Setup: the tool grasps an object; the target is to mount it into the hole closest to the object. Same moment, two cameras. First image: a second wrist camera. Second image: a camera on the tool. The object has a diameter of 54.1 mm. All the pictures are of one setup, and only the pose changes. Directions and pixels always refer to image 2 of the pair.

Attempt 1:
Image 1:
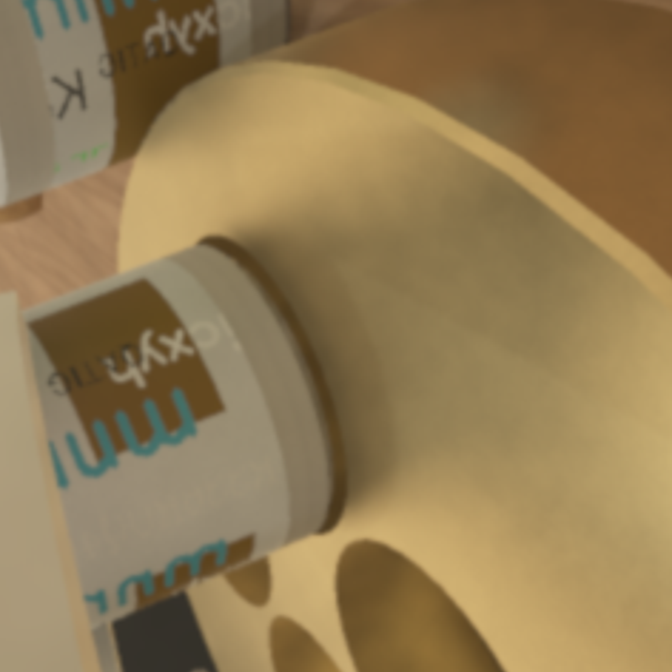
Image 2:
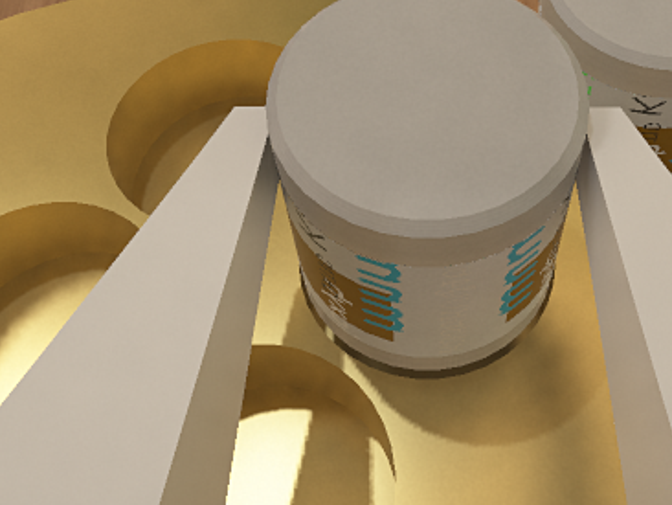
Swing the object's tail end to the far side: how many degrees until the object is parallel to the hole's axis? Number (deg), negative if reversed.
0
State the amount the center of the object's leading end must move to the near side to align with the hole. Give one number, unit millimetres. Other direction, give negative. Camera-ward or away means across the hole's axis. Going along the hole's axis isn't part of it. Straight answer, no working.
0

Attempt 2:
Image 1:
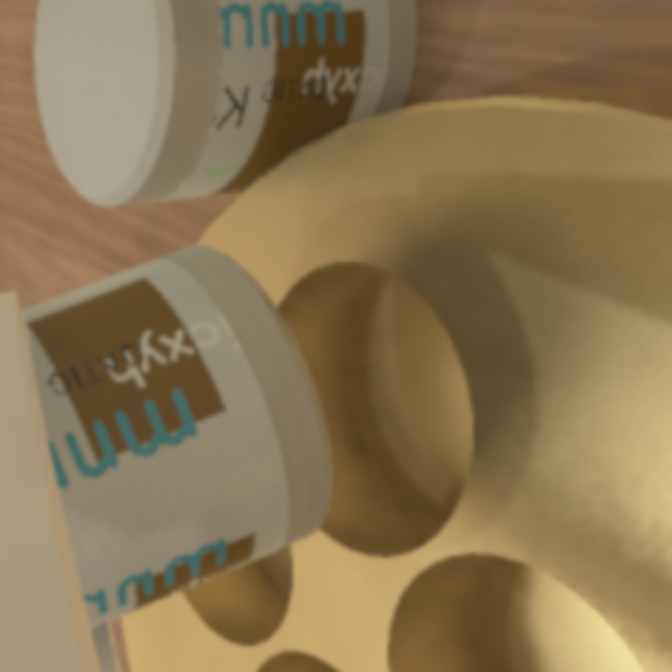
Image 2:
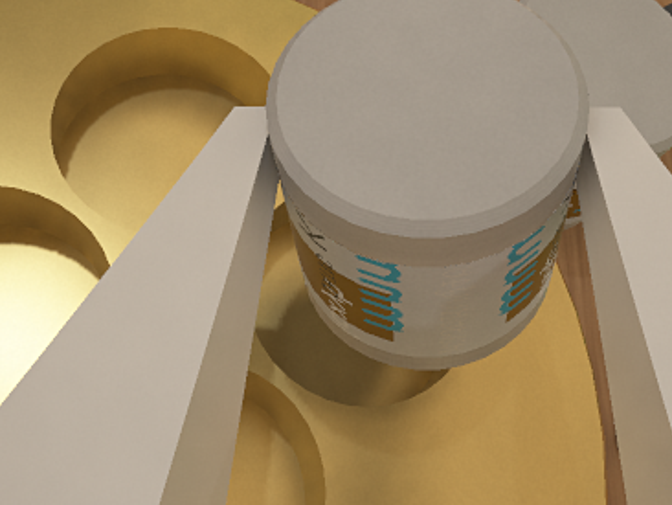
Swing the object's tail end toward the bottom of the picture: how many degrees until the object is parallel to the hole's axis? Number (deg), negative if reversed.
8
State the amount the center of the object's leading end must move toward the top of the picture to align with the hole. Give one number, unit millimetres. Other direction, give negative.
-1
